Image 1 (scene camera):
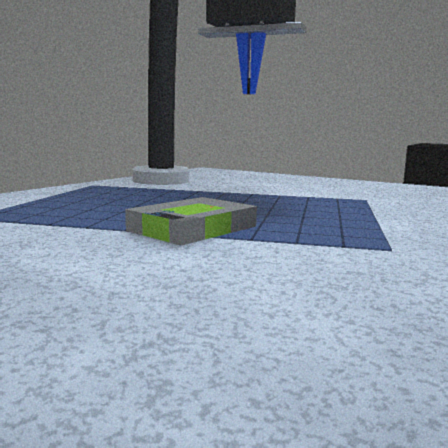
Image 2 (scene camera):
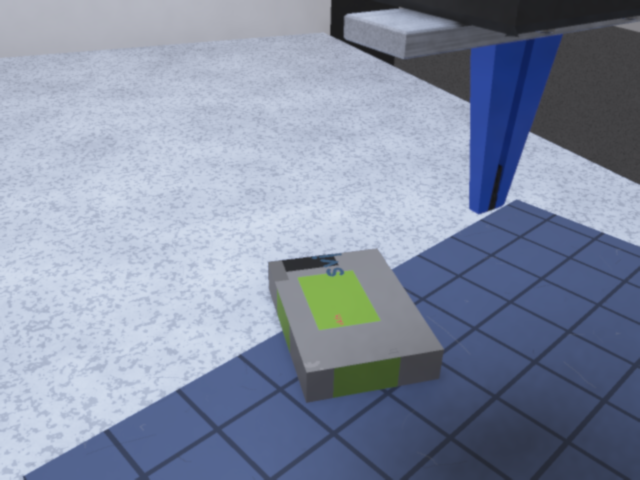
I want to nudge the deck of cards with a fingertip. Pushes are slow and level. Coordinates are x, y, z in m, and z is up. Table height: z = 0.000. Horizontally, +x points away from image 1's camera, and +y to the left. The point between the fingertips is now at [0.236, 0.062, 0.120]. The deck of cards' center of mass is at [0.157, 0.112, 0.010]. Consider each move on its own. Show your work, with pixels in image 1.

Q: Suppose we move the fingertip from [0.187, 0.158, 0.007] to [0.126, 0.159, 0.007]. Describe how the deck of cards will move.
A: Center of mass: [193, 218]
Path: [147, 213] to [134, 227]
Looking along the push, its line passes 0.046 m right of the center of mass.
Pushing on the right turns it counterclockwise.
Answer: It slides, and turns counterclockwise by about 20° (seen from above).

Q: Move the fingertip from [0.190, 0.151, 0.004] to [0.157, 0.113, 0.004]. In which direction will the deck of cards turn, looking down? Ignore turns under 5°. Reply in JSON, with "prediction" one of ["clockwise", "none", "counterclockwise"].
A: Center of mass: [193, 218]
Path: [155, 215] to [192, 224]
The line of the push goes through the center of mass.
That leaves almost no lever to turn it.
Answer: {"prediction": "none"}

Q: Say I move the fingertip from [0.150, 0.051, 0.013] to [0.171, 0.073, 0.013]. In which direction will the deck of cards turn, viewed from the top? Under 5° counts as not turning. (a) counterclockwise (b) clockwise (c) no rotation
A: Center of mass: [193, 218]
Path: [263, 217] to [237, 212]
Looking along the push, its line passes 0.038 m right of the center of mass.
Pushing on the right turns it counterclockwise.
Answer: a
